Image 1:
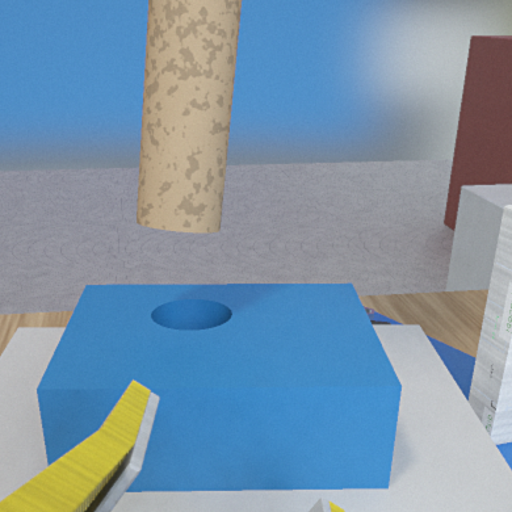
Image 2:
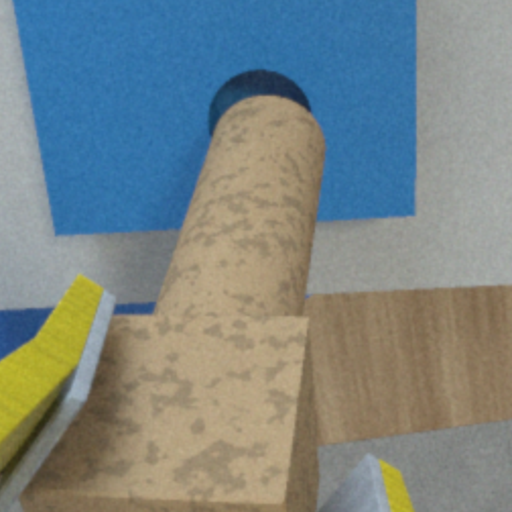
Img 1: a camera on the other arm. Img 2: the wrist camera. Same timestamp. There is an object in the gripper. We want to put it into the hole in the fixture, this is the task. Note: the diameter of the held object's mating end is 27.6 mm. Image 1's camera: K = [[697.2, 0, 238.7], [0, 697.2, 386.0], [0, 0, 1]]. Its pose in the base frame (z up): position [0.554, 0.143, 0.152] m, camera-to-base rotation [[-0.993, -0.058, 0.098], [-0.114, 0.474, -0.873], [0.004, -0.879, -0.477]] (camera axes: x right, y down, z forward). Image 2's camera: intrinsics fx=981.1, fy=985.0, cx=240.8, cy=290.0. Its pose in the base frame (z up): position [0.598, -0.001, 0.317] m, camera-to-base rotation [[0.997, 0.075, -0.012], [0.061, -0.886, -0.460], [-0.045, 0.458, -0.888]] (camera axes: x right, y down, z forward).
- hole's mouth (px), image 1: (191, 313)
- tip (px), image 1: (178, 226)
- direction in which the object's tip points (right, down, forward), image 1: [-0.11, 0.94, 0.33]
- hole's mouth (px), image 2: (260, 121)
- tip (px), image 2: (269, 148)
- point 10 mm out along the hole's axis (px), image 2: (259, 133)
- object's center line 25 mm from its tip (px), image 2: (256, 202)
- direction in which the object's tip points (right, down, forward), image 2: [0.14, -0.59, 0.79]
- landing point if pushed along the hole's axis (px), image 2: (271, 108)
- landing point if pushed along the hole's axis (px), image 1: (181, 317)
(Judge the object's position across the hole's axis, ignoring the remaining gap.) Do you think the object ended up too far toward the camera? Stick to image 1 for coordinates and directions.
Yes
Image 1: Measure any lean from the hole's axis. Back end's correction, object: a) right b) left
b
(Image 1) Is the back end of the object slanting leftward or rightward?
It slants rightward.
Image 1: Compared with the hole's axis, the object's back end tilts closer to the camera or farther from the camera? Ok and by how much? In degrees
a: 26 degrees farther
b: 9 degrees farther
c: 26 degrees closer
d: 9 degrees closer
b
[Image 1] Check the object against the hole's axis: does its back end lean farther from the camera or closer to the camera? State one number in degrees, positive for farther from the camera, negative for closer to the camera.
9
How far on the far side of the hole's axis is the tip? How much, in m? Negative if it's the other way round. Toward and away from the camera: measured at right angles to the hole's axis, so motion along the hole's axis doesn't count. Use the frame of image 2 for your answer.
-0.0040
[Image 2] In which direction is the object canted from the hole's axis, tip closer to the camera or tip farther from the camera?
closer
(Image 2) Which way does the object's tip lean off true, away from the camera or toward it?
Toward
